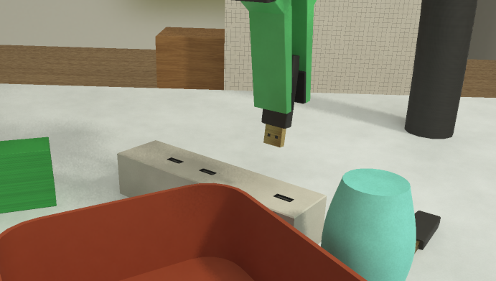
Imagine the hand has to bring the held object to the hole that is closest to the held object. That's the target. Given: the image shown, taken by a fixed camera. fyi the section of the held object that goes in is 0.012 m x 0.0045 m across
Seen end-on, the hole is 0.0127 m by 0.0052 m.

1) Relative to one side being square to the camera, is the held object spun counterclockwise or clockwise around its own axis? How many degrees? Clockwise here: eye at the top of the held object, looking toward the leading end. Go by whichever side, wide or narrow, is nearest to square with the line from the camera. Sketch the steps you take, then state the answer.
Across its leading end, its midline runs from (265, 142) to (282, 147)
Square to the camera, that would run from (263, 143) to (283, 145)
So it's rolled about 32° clockwise
So: Clockwise, 32°
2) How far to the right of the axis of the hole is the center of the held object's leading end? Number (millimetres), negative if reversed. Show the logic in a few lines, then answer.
Leading end at (273, 144), hole at (283, 197)
Gap along the axis ≈ 34.3 mm
Pushed straight in, it lands at (270, 196)
Its miss has a component of 12.9 px left
Scale that way ≈ 1.62 px/mm
Offset = 12.9 / 1.62 = 8.0 mm
So: -8.0
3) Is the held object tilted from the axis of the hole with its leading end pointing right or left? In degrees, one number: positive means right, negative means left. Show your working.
Leading end at (273, 144)
10 mm back along its center line: (275, 128)
If it were straight, that would be at (274, 128)
The difference has a component of 1.1 px right
At about 1.71 px/mm, that's 1.1 / 1.71 = 0.6 mm
Its top leans asin(0.6 / 10) = 3° that way, so its leading end points left
So: -3
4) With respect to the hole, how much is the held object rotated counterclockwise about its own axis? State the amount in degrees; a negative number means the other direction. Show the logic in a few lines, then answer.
Across its leading end, its midline runs from (265, 142) to (282, 147)
Matched to the hole, that would run from (265, 142) to (282, 147)
So it's rolled about 0°
So: 0
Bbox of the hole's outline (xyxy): [272, 193, 294, 202]
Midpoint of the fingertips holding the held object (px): (282, 103)
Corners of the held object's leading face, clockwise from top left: (263, 142), (267, 141), (284, 146), (280, 147)
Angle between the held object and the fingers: 12°
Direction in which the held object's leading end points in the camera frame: [-0.10, 0.95, 0.30]
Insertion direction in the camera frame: [-0.03, 0.93, 0.38]
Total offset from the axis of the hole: 8.0 mm
